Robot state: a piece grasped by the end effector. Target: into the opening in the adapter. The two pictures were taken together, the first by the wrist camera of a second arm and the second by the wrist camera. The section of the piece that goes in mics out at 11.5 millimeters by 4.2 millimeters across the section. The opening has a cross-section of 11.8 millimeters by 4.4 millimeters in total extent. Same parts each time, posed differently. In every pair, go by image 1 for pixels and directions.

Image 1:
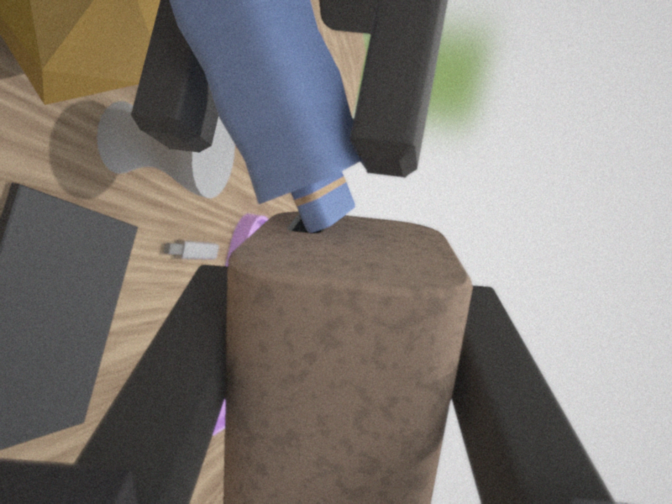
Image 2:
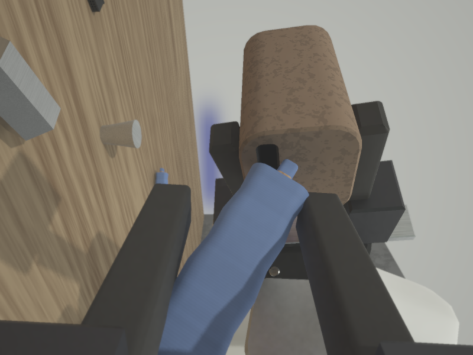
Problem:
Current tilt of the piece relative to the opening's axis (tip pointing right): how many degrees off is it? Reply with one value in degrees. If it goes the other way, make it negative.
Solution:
27

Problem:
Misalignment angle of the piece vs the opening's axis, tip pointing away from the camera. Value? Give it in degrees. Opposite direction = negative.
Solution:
-5

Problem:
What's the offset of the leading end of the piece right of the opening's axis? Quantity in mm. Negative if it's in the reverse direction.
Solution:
3.8

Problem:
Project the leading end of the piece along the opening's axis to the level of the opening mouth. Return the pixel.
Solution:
(332, 229)

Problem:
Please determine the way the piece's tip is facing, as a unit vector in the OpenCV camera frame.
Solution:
[0.38, 0.90, 0.20]

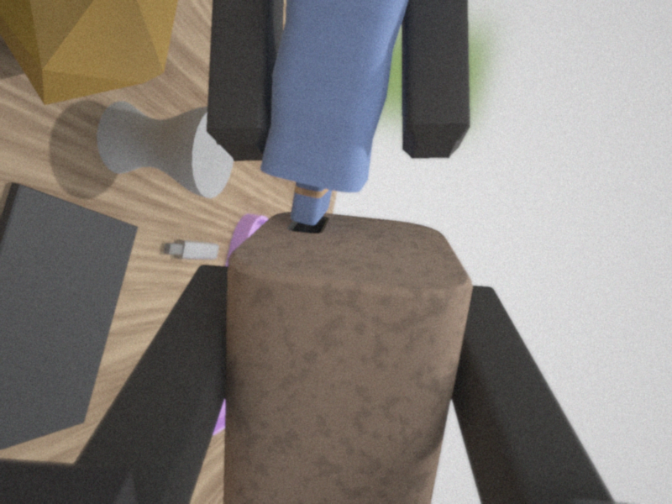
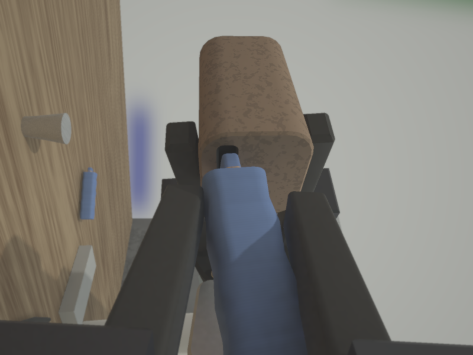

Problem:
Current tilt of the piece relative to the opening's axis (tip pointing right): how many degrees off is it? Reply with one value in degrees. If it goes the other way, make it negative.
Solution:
-6

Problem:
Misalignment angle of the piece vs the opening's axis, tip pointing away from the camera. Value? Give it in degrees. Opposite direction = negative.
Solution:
5

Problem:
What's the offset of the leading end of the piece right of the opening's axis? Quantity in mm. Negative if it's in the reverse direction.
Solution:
0.0

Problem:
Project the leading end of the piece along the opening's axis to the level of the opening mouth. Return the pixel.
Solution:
(309, 223)

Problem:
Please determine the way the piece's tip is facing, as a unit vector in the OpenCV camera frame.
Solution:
[-0.19, 0.91, 0.36]
